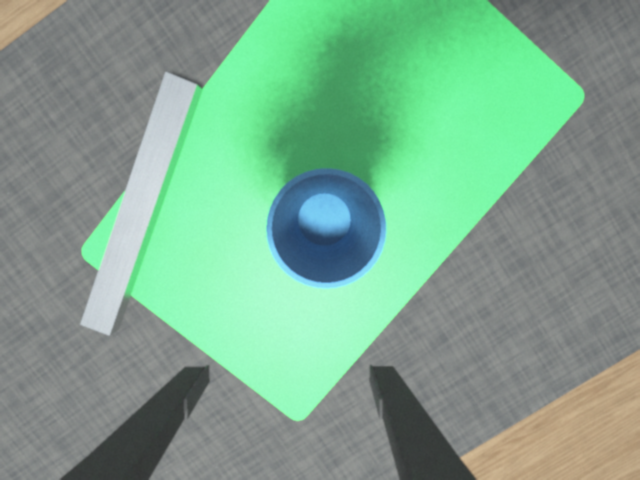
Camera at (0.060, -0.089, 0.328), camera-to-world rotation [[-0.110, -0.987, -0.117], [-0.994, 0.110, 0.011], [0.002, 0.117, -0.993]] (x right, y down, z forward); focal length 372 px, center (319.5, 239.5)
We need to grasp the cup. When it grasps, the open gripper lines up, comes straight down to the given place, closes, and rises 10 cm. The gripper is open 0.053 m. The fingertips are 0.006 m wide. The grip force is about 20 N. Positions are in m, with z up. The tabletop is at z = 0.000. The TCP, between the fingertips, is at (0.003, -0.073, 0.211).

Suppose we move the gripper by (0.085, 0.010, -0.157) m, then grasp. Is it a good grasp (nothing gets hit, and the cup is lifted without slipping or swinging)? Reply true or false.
false

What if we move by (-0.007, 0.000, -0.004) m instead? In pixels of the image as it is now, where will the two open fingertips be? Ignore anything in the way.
(216, 385) and (369, 385)

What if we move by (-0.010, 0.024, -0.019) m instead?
(166, 382) and (303, 382)
